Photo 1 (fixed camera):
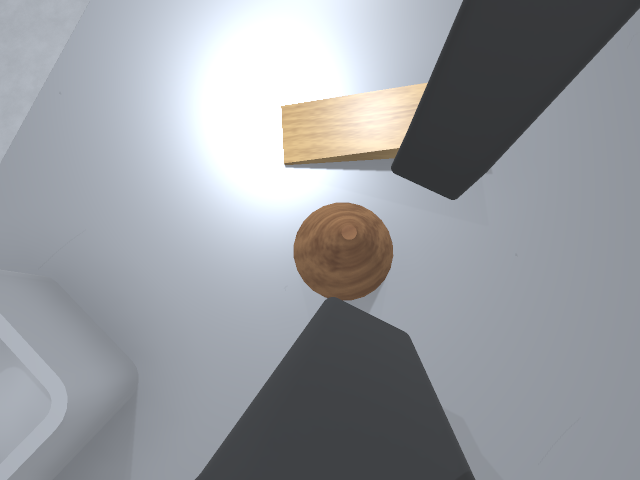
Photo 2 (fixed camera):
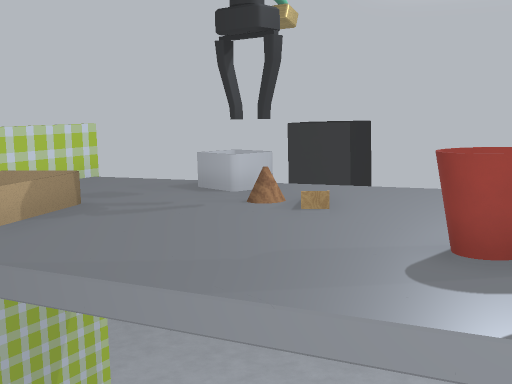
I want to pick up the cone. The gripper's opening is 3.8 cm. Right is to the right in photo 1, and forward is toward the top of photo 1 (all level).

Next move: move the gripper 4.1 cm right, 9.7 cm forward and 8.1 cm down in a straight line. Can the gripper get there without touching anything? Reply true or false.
true
